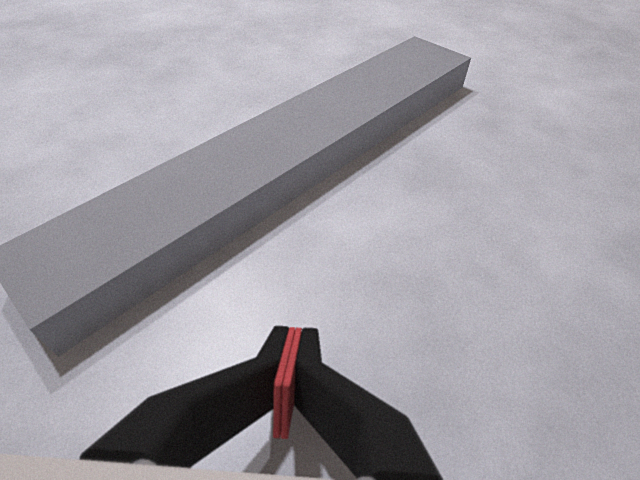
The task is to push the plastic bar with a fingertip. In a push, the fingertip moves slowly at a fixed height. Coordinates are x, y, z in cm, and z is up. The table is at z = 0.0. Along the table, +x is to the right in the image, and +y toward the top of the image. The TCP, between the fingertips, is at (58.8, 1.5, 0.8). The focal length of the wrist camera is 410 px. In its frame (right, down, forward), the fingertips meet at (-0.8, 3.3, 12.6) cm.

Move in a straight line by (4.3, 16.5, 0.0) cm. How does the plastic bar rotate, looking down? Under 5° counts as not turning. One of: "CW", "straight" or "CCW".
CCW
